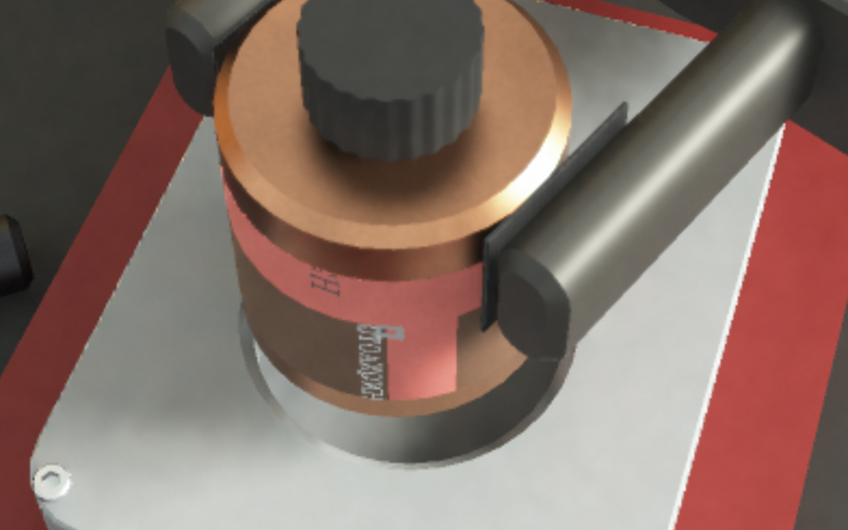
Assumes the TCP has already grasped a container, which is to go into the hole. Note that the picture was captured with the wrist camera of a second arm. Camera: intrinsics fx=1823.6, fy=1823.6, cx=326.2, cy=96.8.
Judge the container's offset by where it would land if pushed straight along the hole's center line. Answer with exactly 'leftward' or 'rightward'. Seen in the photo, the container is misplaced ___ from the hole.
leftward
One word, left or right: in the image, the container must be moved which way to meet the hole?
right
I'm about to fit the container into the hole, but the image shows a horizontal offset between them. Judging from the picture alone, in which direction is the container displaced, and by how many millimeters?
Left, 1.5 mm.
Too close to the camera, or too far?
Too close.
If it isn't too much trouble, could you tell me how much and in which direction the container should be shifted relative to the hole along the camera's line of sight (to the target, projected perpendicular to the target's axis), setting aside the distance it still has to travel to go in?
1.3 mm away from the camera
